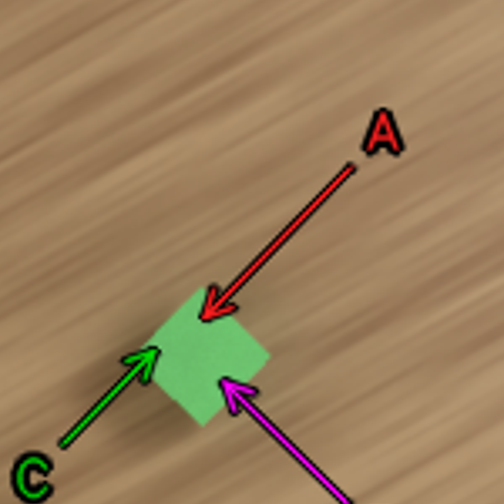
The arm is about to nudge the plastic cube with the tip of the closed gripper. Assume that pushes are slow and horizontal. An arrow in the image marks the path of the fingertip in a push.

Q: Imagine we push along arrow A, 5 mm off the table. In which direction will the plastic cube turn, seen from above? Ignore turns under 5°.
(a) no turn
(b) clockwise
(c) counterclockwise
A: c
